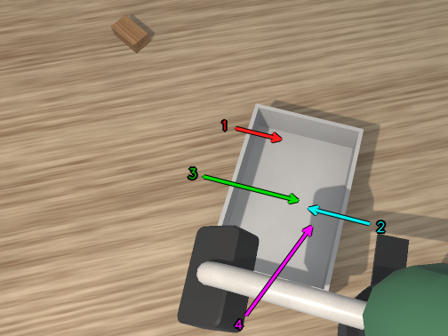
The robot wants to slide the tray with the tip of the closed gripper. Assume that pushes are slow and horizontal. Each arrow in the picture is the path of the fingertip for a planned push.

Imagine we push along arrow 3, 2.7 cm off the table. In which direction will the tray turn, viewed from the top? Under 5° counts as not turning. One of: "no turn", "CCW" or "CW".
no turn
